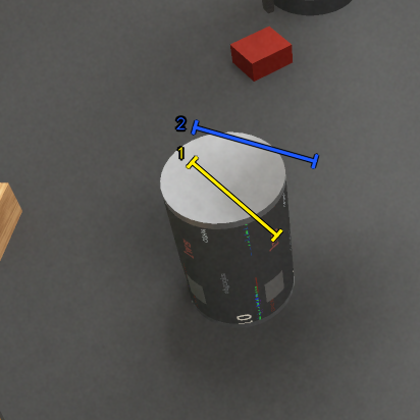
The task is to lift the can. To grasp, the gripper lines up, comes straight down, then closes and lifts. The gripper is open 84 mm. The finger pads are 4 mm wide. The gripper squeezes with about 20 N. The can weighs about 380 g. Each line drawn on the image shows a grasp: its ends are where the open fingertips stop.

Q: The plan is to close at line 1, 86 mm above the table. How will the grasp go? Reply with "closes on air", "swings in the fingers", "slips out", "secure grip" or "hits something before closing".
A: secure grip
